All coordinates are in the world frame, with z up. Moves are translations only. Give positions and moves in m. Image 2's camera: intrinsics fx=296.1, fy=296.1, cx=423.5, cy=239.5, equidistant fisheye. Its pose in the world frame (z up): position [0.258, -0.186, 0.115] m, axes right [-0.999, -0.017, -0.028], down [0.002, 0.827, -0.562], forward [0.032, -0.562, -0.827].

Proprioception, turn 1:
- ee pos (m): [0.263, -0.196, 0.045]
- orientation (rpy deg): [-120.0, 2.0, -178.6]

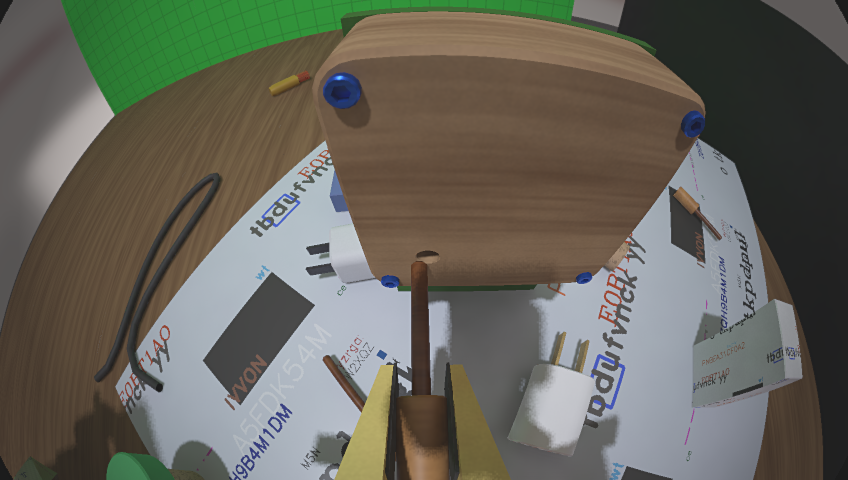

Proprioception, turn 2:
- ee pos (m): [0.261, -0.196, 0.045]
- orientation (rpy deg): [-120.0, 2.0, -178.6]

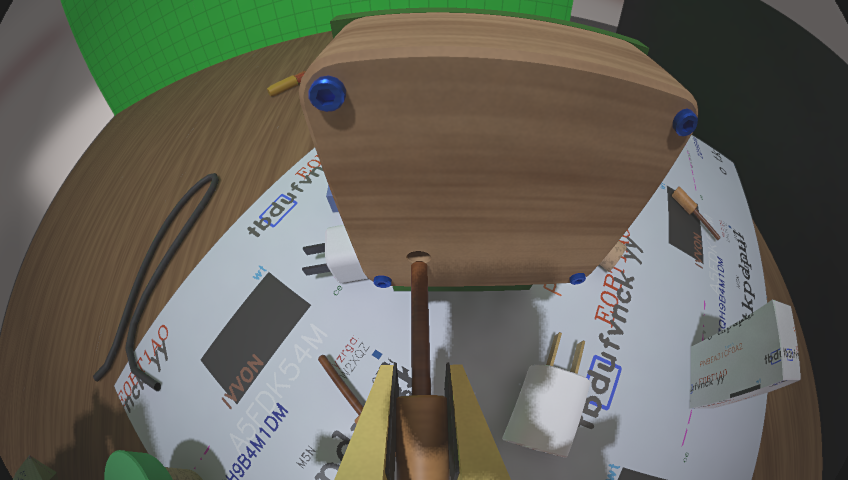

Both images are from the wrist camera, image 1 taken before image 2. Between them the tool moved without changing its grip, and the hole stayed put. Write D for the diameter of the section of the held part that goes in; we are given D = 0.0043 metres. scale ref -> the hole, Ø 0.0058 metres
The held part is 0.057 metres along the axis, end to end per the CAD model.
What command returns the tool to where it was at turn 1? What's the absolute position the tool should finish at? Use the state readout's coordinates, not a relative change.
[0.263, -0.196, 0.045]

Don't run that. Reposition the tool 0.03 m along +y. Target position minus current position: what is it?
[0.000, 0.030, 0.000]
